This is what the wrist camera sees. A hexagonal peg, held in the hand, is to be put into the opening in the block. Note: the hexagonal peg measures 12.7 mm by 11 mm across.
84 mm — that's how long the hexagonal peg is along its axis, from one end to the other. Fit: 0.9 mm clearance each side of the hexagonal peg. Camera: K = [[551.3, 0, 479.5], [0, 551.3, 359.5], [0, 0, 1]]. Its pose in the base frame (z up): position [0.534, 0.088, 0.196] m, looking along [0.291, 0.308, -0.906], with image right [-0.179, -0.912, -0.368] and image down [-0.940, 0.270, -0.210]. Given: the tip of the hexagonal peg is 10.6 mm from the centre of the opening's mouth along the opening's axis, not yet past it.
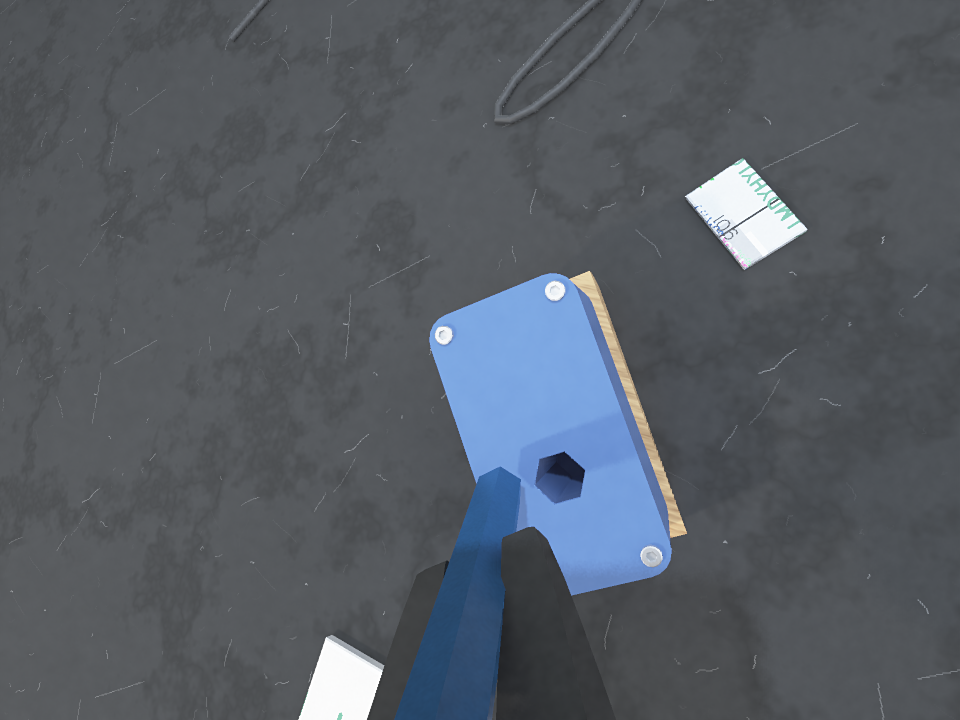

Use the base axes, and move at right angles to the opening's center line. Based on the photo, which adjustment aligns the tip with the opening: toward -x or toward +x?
-x
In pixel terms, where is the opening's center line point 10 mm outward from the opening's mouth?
(553, 486)
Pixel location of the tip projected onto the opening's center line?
(552, 486)
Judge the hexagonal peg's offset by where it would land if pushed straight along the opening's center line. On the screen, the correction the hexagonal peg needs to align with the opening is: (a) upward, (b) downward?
(a) upward
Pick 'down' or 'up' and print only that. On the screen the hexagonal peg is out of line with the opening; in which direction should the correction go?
up
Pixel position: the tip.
(499, 489)
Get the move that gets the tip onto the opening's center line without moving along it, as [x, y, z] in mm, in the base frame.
[-2.1, -14.0, -0.7]
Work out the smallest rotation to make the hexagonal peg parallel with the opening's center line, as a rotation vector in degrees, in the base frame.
[-8, 11, -2]
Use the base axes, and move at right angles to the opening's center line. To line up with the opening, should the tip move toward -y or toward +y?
-y
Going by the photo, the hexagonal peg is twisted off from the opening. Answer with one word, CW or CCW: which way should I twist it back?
CW
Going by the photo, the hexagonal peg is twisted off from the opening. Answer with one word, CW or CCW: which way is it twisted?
CCW
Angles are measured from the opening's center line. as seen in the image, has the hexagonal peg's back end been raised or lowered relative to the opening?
it's been lowered.
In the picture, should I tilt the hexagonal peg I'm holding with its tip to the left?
No
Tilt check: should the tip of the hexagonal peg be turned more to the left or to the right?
right
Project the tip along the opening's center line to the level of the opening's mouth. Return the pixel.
(509, 480)
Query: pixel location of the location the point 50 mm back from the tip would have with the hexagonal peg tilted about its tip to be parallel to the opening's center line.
(424, 555)
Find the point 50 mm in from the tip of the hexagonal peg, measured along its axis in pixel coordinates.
(474, 597)
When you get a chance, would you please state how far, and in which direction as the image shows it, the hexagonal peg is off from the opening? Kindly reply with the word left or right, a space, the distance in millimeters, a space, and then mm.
left 14.1 mm
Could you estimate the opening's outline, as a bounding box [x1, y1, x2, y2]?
[535, 452, 584, 503]
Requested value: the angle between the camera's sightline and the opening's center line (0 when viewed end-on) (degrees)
16°
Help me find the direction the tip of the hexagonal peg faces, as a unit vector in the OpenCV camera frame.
[0.12, -0.15, 0.98]
